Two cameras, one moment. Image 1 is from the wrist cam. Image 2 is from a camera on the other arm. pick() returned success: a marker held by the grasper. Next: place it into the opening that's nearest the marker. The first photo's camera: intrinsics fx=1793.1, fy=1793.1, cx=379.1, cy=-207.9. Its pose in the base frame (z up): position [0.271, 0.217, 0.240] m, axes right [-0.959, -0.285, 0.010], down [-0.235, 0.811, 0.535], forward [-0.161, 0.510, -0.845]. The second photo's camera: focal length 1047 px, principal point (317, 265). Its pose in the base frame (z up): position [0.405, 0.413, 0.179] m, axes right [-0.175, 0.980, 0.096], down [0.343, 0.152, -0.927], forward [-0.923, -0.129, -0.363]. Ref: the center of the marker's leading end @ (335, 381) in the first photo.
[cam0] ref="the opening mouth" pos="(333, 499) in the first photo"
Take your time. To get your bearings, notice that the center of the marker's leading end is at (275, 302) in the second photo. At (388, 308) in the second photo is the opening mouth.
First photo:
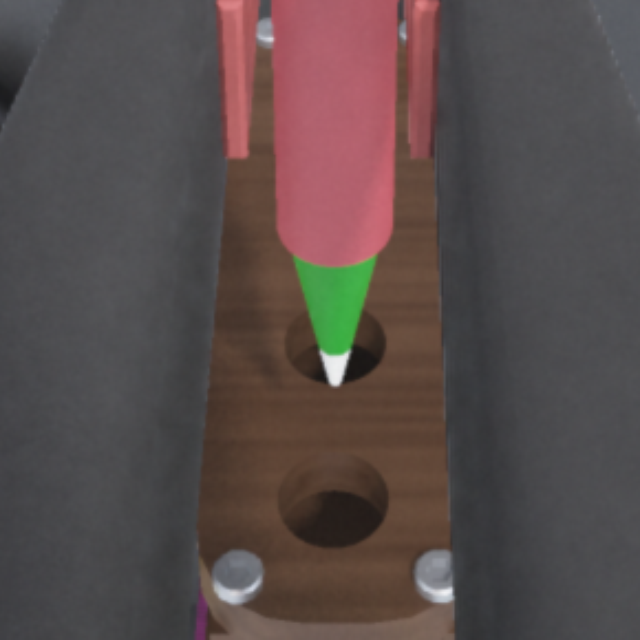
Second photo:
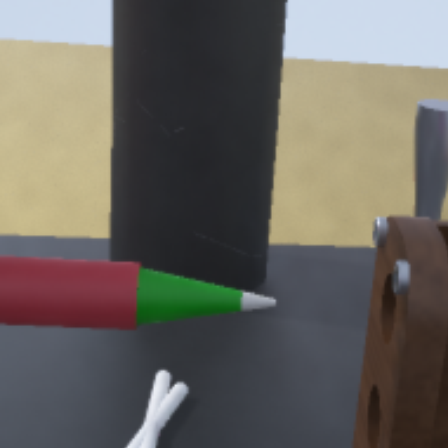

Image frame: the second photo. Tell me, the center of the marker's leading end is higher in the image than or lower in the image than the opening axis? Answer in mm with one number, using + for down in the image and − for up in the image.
-0.1
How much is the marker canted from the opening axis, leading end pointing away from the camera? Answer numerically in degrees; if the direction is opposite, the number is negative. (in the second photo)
0
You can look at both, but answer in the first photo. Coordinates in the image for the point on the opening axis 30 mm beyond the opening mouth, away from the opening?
(332, 332)
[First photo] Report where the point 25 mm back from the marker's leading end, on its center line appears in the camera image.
(334, 227)
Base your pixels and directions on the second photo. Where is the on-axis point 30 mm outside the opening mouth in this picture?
(231, 301)
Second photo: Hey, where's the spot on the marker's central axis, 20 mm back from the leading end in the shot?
(168, 297)
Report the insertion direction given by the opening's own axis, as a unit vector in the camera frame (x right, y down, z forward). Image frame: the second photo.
[0.99, 0.05, 0.13]
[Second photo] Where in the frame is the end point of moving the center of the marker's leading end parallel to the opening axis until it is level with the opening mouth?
(387, 308)
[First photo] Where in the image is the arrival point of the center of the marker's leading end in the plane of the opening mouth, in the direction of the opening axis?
(335, 499)
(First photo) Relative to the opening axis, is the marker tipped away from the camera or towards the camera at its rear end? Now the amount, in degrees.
0 deg
